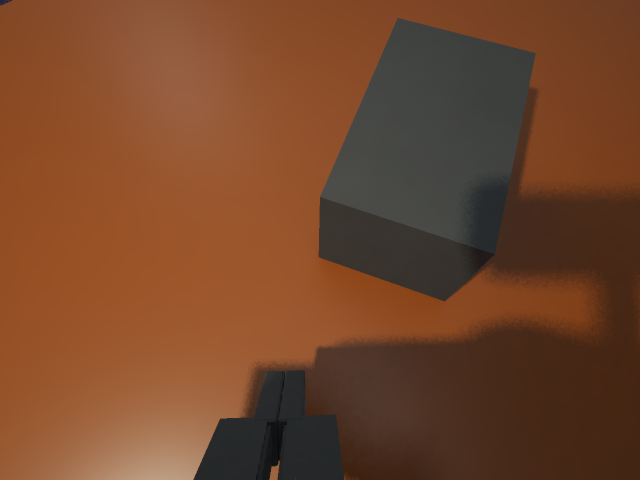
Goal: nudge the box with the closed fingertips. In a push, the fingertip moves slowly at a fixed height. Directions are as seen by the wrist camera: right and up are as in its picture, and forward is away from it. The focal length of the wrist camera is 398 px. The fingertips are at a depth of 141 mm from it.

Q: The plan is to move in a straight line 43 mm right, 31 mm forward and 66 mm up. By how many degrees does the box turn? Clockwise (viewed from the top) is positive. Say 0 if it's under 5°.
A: 0
